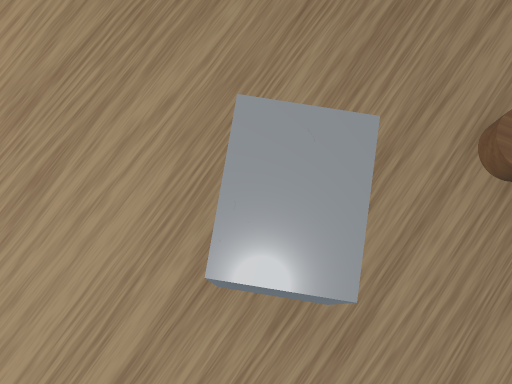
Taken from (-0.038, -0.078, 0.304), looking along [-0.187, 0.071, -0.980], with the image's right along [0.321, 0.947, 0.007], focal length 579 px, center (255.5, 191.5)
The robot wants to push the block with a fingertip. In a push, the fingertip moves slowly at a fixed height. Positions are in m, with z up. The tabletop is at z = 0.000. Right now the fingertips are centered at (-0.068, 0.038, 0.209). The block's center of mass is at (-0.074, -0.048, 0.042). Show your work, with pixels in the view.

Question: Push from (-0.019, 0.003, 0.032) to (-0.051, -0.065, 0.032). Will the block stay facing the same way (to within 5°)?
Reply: Center of mass: (288, 212)
Path: (431, 291) to (270, 274)
Looking along the push, its line passes 0.028 m left of the center of mass.
Pushing on the left turns it clockwise.
Answer: No
